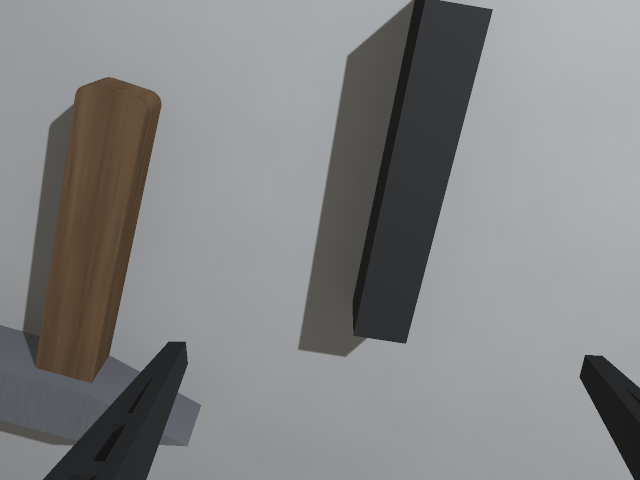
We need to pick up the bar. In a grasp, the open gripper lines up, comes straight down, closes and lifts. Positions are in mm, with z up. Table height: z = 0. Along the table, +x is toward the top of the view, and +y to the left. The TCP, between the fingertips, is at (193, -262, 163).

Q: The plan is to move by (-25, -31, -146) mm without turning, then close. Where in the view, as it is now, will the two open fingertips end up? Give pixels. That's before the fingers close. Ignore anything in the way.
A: (343, 210) and (512, 215)

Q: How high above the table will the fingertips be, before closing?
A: 18 mm

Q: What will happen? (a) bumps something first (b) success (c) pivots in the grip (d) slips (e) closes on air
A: b
